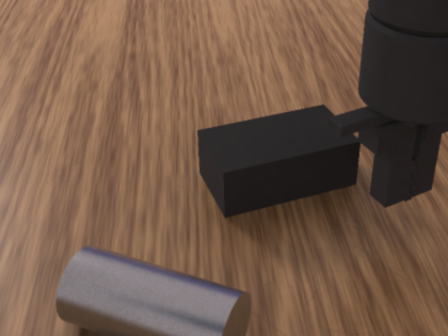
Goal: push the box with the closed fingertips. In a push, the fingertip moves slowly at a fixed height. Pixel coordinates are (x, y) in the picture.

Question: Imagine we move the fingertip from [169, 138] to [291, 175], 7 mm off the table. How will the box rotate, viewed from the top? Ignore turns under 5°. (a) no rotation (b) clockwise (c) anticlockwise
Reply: c
